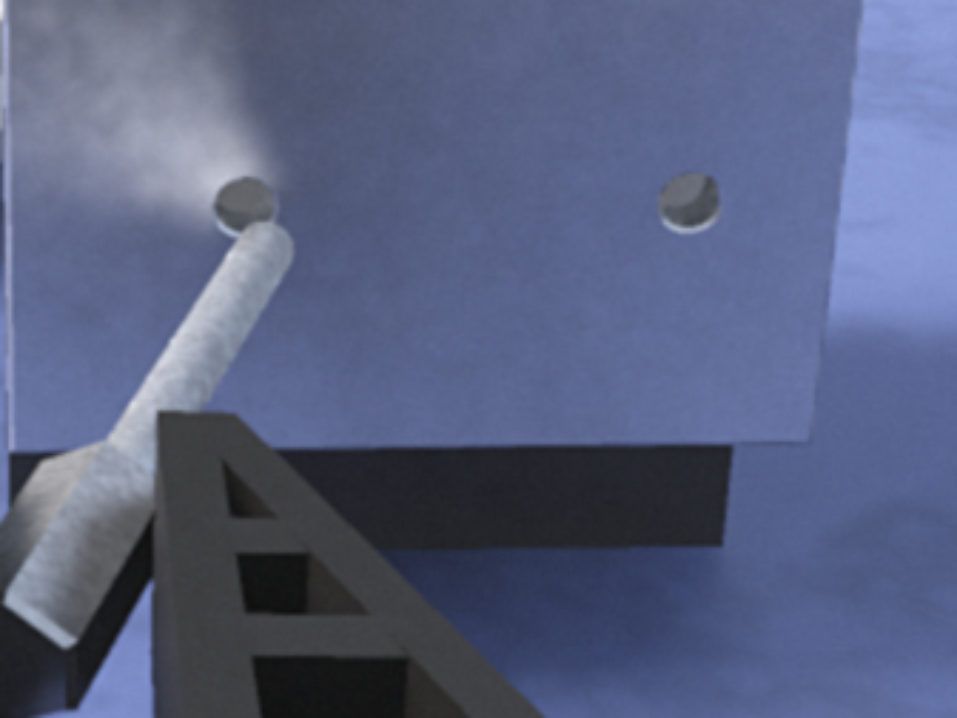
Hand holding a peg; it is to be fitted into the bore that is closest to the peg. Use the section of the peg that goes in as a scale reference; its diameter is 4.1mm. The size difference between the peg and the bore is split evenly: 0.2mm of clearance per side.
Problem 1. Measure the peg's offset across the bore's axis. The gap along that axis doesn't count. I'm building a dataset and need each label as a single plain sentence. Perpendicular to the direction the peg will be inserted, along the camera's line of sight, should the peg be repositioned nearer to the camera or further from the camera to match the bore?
It should be repositioned nearer to the camera.
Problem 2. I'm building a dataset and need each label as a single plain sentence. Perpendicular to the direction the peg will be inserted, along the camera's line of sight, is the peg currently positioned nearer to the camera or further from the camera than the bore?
It is positioned further from the camera.
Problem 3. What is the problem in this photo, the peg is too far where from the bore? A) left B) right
B
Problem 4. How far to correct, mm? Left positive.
1 mm
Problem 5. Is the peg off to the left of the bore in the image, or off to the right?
It's off to the right.
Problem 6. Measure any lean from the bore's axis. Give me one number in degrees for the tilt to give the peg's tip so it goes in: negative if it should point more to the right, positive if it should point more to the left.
+21°
